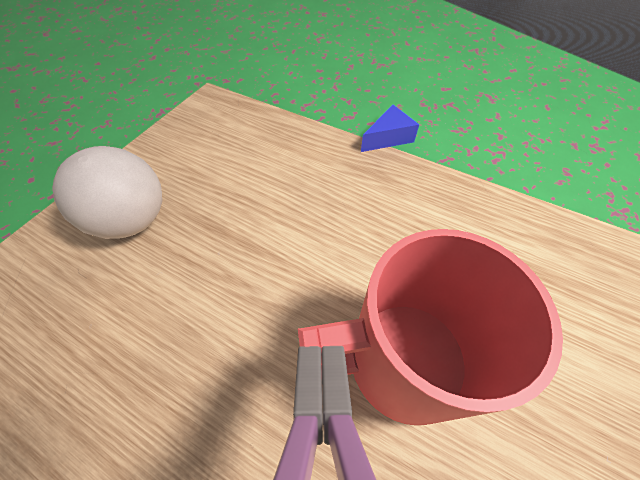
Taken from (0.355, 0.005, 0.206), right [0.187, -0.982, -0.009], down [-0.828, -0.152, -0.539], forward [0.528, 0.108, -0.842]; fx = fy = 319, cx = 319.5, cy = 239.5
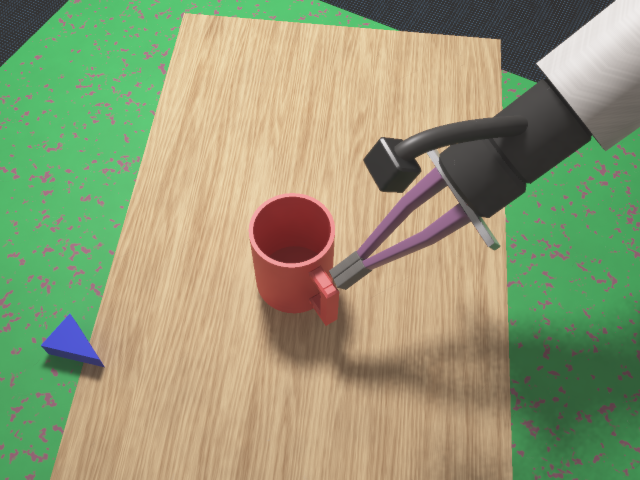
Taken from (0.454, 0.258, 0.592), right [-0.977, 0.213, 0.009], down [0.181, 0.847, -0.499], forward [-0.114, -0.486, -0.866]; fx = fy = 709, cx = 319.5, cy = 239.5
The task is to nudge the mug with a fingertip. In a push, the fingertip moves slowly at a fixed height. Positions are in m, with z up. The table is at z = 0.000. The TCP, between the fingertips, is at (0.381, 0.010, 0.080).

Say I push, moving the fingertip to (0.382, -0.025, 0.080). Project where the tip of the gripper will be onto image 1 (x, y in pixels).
(414, 377)

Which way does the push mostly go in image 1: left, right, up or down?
right

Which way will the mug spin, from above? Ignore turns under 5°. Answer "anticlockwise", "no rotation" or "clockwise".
anticlockwise
